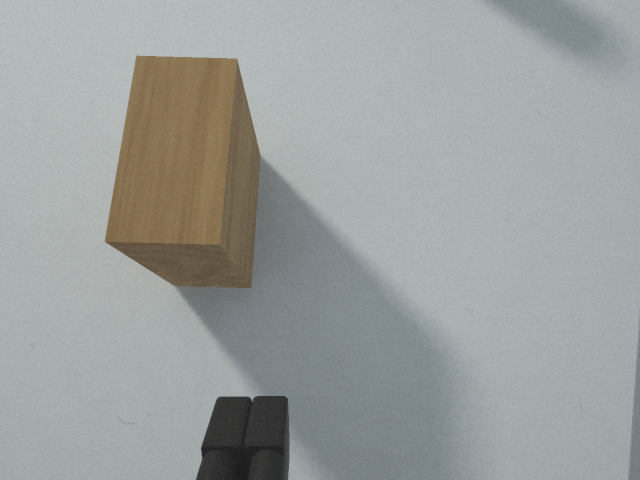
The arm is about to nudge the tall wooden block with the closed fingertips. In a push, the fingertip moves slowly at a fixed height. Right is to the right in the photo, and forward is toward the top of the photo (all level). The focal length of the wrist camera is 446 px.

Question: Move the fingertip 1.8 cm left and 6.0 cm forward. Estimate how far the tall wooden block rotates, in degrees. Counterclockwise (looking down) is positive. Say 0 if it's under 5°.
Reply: 0

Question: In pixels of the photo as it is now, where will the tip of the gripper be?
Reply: (208, 236)

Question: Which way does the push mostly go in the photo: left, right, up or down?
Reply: up

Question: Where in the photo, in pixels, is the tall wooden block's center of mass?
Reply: (201, 187)

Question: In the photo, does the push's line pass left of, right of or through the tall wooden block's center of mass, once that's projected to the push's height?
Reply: Through it
